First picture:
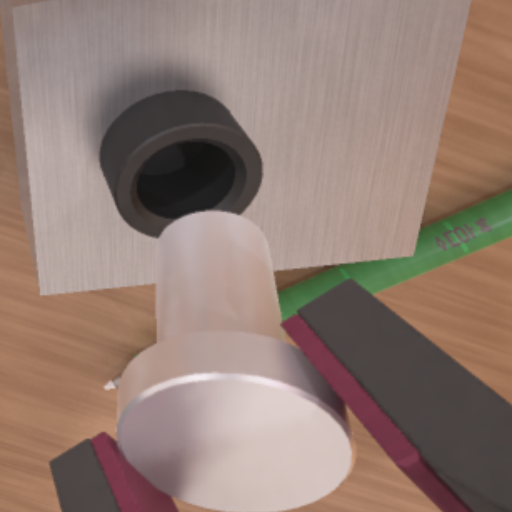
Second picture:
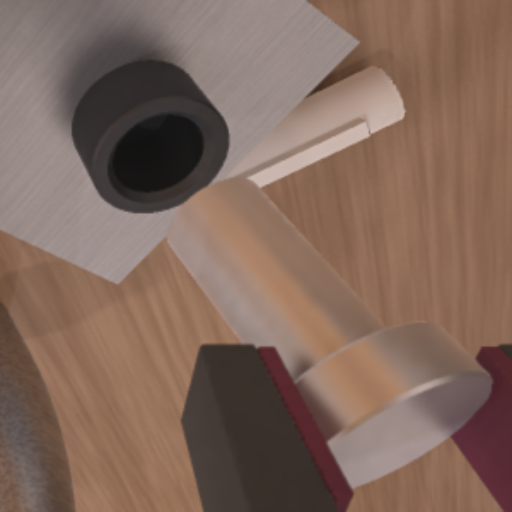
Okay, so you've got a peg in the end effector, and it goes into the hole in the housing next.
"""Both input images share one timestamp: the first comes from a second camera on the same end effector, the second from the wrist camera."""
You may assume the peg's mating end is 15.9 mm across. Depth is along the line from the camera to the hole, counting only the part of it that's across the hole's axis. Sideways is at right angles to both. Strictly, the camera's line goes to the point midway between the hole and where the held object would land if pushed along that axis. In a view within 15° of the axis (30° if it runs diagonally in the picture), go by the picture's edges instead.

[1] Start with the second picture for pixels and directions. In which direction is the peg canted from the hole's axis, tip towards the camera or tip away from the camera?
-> Towards
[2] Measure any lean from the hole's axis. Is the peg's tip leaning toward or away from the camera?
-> It's leaning toward the camera.
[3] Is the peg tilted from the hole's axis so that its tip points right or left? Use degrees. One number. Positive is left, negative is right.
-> 5.0
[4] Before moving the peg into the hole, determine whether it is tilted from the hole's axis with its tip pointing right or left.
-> Left
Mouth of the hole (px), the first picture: (187, 185)
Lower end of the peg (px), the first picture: (210, 251)
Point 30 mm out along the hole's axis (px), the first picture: (248, 294)
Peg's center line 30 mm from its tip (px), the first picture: (223, 390)
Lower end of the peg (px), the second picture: (212, 216)
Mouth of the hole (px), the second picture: (161, 159)
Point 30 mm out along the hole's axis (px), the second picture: (235, 275)
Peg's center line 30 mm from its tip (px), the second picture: (342, 373)
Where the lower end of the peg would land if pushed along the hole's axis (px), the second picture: (172, 155)
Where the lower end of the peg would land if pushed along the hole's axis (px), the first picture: (179, 194)
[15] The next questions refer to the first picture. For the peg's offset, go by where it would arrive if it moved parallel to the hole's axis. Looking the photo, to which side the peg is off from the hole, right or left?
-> Left
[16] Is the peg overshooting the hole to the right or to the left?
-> left
